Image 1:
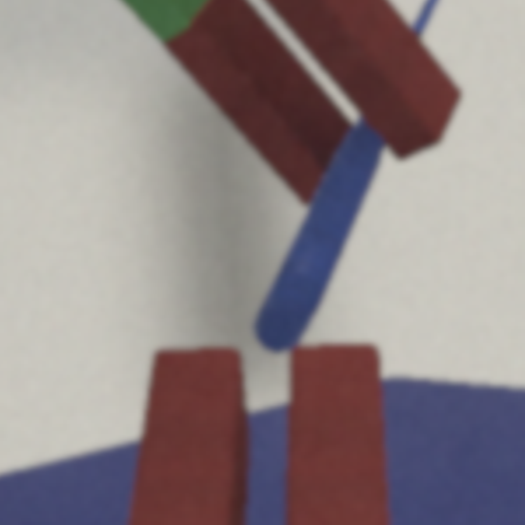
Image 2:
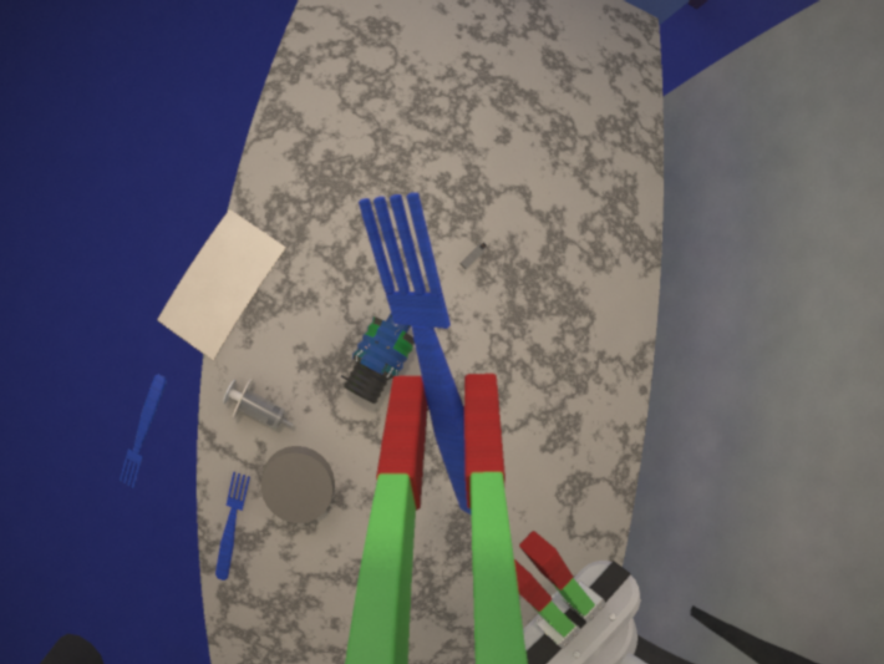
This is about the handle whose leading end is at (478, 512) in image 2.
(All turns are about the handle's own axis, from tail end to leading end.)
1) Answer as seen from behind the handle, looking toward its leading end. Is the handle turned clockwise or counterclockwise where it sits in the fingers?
clockwise
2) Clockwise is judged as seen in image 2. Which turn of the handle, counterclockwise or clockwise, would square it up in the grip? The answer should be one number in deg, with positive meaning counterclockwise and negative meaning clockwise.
29
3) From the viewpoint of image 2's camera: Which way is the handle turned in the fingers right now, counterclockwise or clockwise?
clockwise
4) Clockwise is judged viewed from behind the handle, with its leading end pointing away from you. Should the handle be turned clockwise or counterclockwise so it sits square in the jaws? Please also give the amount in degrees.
counterclockwise, 29°
